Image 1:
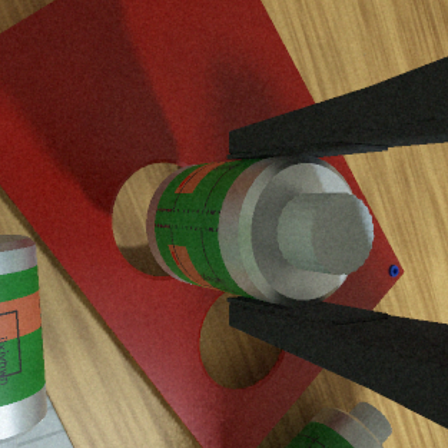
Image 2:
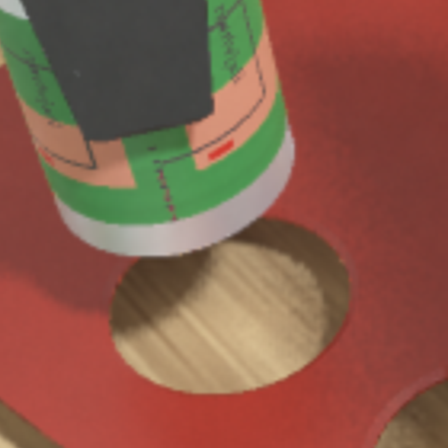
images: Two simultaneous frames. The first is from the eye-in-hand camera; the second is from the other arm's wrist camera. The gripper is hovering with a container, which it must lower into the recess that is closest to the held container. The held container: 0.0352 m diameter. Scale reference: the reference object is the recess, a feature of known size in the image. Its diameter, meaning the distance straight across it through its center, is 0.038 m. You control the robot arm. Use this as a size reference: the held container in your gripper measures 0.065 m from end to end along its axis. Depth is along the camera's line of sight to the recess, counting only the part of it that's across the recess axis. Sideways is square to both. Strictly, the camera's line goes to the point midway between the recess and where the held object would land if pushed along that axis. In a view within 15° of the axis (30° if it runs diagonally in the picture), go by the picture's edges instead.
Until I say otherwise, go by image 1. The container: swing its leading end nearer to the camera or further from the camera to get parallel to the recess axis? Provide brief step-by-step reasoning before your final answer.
If it were straight, the container would be seen about 31° from end-on
It's seen about 29° from end-on
Its tail end leans 31 - 29 = 2° nearer to the camera, so its leading end points further from the camera
Answer: nearer
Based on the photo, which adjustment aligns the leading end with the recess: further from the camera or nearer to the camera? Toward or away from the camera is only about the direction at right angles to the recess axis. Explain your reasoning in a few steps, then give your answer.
Image 1: leading end at (197, 224), recess at (166, 219)
Image 2: leading end at (176, 178), recess at (227, 295)
Let g be the gap along the axis, d the offset away from image 1's camera, and s the offset downward in image 1
s ≈ 0.4 mm
In image 1 it looks 9.4 mm out along the axis: 0.48 g + 0.88 d = 9.4
In image 2 it looks 17.9 mm out along the axis: 0.7 g - 0.1 d - 0.7 s = 17.9
Solving: g = 25.5 mm, d = -3.2 mm
Answer: further
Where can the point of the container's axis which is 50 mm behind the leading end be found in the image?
(301, 231)
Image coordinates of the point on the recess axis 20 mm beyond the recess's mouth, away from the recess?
(197, 222)
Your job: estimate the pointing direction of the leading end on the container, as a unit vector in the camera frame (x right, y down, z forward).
[-0.51, -0.01, 0.86]
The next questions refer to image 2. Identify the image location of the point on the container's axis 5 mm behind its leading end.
(169, 153)
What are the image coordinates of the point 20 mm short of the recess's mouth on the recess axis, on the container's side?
(205, 201)
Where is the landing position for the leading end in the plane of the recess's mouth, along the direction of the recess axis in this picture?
(207, 300)
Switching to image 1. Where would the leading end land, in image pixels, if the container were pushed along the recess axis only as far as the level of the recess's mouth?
(157, 220)
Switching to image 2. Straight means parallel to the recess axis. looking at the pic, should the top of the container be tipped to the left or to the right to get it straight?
right
